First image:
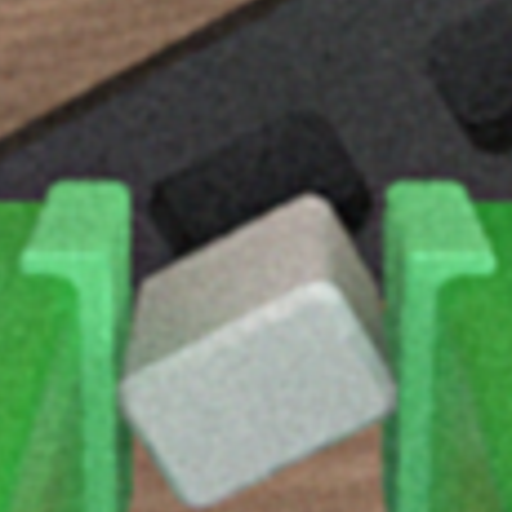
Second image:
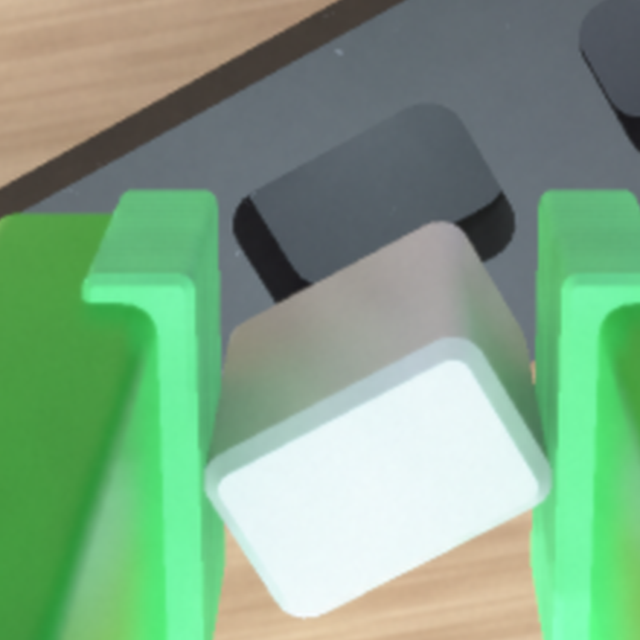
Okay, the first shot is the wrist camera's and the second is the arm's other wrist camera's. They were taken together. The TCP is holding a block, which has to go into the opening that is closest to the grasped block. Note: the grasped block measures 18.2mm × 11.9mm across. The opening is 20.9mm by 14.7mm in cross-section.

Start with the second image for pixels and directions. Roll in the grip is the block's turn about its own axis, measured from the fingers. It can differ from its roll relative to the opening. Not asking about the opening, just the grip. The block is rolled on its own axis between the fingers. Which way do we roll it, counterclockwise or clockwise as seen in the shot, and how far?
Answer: Clockwise, 29.6°
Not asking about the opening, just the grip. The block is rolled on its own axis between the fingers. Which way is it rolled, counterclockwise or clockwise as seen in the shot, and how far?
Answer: Counterclockwise, 29.6°
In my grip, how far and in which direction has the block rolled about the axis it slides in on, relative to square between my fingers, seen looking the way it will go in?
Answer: 29.6° counterclockwise
